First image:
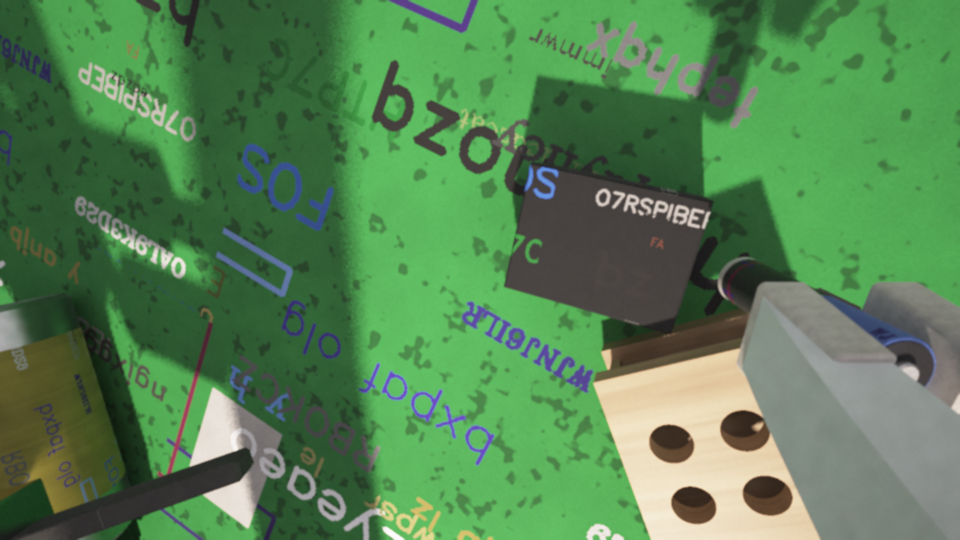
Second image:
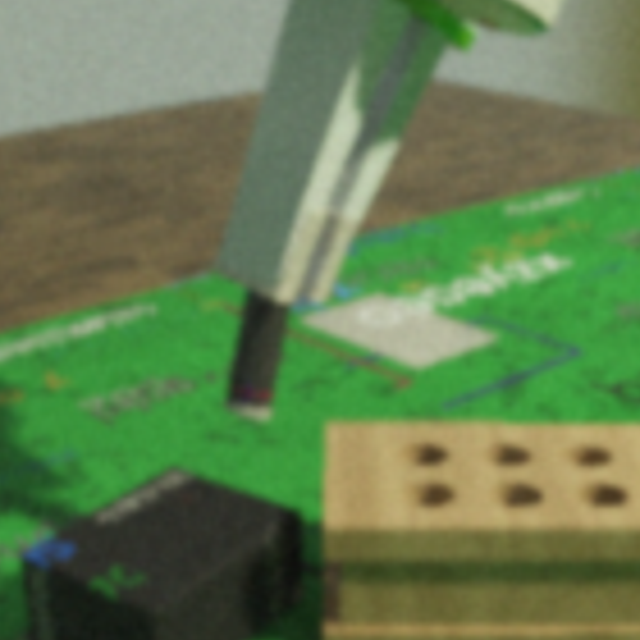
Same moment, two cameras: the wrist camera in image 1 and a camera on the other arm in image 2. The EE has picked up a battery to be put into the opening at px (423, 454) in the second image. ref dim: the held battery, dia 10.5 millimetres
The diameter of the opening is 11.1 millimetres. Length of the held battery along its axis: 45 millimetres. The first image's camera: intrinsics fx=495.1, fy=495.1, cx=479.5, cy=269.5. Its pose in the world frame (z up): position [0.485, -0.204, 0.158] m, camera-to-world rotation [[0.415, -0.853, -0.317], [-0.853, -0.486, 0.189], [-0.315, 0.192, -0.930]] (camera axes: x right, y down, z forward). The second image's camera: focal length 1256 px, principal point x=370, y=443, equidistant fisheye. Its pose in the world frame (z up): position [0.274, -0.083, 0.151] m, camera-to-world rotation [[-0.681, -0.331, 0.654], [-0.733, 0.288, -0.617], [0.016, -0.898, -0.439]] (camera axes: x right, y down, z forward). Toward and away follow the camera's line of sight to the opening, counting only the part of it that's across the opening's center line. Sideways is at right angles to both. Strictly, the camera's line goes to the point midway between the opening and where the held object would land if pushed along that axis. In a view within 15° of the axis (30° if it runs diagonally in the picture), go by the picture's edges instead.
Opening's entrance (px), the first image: x=744, y=431
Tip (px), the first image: x=740, y=279
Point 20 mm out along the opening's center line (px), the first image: x=762, y=478
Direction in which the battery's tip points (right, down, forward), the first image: [0.00, -0.28, 0.96]
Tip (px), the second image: x=246, y=413
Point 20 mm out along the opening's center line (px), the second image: x=427, y=367
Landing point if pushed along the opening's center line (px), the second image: x=247, y=433
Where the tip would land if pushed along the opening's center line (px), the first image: x=736, y=274

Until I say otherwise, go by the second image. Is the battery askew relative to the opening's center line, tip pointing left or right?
Left

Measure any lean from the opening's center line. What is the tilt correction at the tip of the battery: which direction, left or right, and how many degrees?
Right, 11.1°

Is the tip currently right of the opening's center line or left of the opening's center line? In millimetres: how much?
38 mm left

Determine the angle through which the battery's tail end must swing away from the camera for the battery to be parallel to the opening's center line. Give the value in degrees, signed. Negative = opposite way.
-15.4

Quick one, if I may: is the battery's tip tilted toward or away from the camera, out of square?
Toward

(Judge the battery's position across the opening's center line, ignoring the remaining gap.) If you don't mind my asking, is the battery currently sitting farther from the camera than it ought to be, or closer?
farther

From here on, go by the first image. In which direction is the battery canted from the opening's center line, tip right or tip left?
Left
